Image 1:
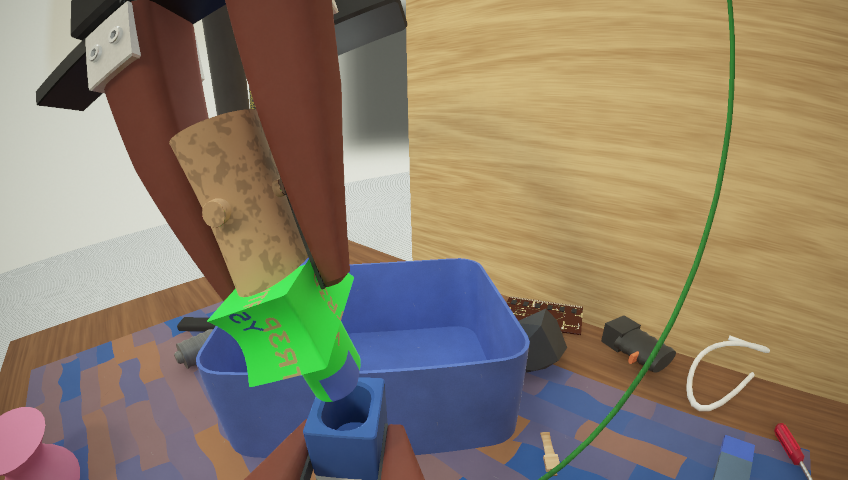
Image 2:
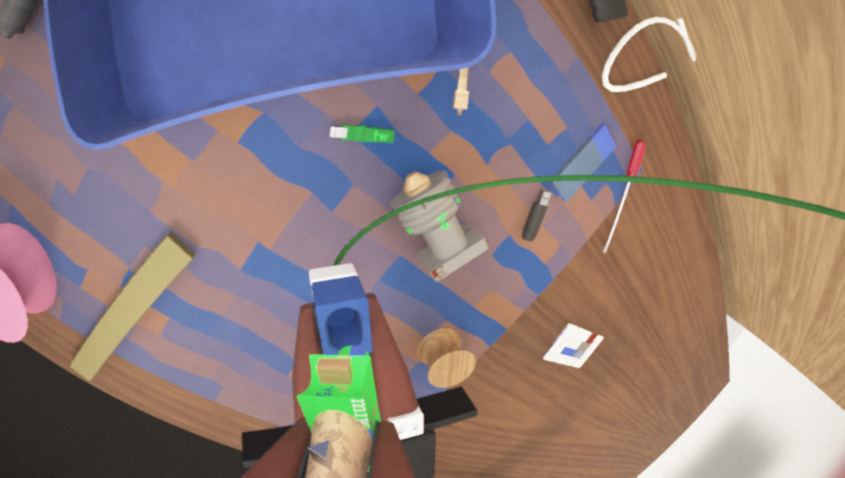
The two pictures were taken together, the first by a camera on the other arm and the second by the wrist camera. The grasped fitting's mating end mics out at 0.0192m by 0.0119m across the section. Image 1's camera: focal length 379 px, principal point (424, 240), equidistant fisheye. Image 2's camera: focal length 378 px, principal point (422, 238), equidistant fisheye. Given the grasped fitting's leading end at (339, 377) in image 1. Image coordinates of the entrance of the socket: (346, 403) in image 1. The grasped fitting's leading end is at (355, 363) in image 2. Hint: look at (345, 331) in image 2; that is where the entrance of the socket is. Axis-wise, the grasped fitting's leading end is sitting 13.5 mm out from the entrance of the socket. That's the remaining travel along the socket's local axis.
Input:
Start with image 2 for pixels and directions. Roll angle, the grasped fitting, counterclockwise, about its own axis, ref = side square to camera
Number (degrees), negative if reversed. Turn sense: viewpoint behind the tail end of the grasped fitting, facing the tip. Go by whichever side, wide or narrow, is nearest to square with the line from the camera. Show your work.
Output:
Across its tip, its midline runs from (340, 363) to (370, 363)
Square to the camera, that would run from (340, 360) to (370, 366)
So it's rolled about 15° counterclockwise
So: 15

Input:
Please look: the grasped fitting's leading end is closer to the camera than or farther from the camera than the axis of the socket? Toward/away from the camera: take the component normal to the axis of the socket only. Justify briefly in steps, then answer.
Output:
Image 2: tip at (355, 363), socket at (345, 331)
Image 1: tip at (339, 377), socket at (346, 403)
Let g be the gap along the axis, d the offset away from image 2's camera, and s the offset to the right in image 2
s ≈ -0.1 mm
In image 2 it looks 12.4 mm out along the axis: 0.61 g + 0.79 d = 12.4
In image 1 it looks 6.9 mm out along the axis: 0.76 g - 0.64 d - 0.09 s = 6.9
Solving: g = 13.5 mm, d = 5.3 mm
So: Farther

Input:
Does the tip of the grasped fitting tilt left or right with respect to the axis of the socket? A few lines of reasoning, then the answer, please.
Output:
Tip at (355, 363)
30 mm back along its center line: (344, 430)
If it were straight, that would be at (376, 424)
The difference has a component of 32.5 px left
At about 3.21 px/mm, that's 32.5 / 3.21 = 10.1 mm
Its tail end leans asin(10.1 / 30) = 20° that way, so its tip points right
So: Right
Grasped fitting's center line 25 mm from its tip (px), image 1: (294, 297)
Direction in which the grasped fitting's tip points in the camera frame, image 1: [0.33, 0.89, 0.31]
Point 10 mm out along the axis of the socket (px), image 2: (350, 347)
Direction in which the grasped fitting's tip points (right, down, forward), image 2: [-0.01, -0.45, 0.89]
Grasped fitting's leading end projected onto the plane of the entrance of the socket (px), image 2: (348, 341)
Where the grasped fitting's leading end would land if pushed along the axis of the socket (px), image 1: (345, 415)

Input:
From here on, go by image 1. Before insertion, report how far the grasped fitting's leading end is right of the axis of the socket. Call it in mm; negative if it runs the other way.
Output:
-0.8

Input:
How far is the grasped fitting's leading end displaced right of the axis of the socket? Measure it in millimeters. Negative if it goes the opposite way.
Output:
-0.8
